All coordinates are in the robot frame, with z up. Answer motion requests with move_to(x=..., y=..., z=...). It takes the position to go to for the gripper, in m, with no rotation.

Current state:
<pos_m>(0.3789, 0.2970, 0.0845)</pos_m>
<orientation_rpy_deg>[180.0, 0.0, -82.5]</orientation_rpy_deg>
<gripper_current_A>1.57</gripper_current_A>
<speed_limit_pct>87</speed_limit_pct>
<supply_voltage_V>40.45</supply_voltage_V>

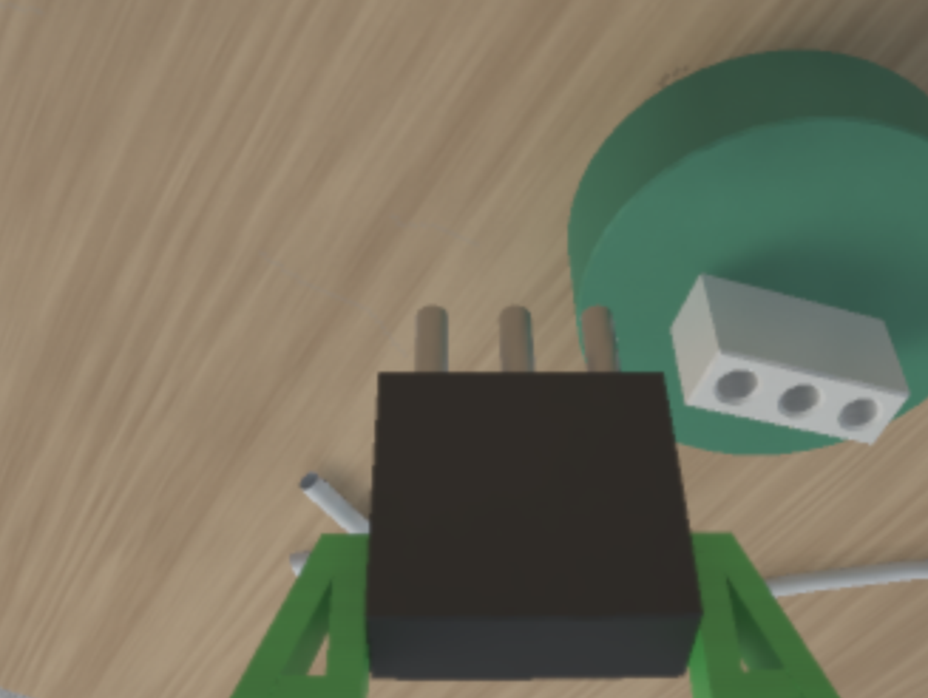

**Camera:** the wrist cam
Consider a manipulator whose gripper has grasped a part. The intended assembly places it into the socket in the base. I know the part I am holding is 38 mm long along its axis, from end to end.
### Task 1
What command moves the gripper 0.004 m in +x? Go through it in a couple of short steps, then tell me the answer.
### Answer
Now at (0.3789, 0.2970, 0.0845)
Move by (0.0040, 0.0000, 0.0000)
x: 0.3789 + 0.0040 = 0.3829
y: 0.2970 + 0.0000 = 0.2970
z: 0.0845 + 0.0000 = 0.0845
Answer: move_to(x=0.3829, y=0.2970, z=0.0845)
